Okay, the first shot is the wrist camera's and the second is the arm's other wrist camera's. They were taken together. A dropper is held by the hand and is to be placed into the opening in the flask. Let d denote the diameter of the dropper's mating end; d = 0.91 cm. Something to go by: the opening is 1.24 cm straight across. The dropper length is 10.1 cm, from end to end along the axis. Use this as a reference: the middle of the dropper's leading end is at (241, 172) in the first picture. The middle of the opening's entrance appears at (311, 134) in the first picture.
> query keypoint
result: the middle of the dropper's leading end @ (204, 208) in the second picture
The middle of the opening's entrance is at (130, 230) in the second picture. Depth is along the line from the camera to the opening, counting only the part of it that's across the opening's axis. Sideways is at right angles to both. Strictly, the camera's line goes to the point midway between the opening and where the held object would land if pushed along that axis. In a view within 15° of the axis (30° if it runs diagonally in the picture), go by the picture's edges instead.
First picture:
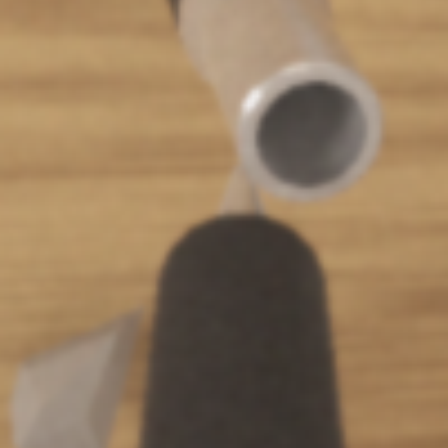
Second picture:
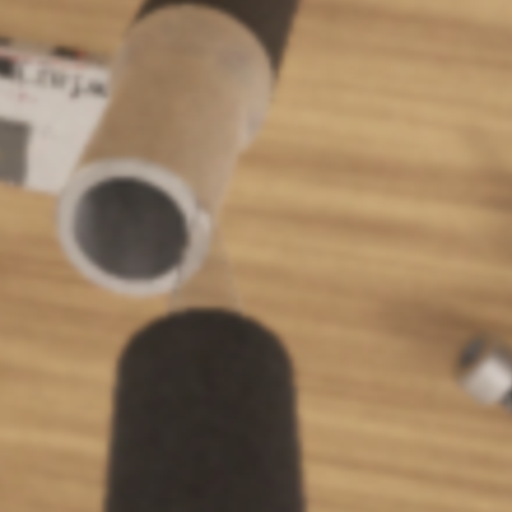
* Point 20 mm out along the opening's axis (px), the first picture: (359, 233)
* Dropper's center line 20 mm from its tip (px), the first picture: (241, 267)
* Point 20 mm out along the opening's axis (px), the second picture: (80, 351)
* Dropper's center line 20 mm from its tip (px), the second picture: (204, 343)
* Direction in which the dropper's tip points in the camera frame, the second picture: [0.00, -0.40, 0.92]
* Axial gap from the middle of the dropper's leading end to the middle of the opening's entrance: 0 mm
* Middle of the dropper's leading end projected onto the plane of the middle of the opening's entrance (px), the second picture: (205, 207)
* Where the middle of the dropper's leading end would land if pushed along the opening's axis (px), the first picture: (241, 171)

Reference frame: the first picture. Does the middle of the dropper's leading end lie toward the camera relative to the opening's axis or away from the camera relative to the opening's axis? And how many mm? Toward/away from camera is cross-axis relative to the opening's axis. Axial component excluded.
0 mm

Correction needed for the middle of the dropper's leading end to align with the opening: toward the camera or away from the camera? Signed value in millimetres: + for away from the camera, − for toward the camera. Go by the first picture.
0

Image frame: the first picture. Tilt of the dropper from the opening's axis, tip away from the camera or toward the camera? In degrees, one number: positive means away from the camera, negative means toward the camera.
7

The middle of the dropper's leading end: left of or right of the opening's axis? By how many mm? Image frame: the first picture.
Left, 9 mm

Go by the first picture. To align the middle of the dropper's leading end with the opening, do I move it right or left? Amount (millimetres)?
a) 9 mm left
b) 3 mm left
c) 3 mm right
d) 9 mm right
d

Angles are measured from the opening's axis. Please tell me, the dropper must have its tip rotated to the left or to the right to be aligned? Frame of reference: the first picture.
To the left.

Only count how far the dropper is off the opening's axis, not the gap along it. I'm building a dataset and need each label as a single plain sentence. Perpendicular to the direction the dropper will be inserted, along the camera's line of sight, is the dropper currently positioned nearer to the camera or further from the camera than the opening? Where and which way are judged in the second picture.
It is positioned nearer to the camera.

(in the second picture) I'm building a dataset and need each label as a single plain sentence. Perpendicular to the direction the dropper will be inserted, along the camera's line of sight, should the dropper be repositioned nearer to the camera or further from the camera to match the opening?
It should be repositioned further from the camera.
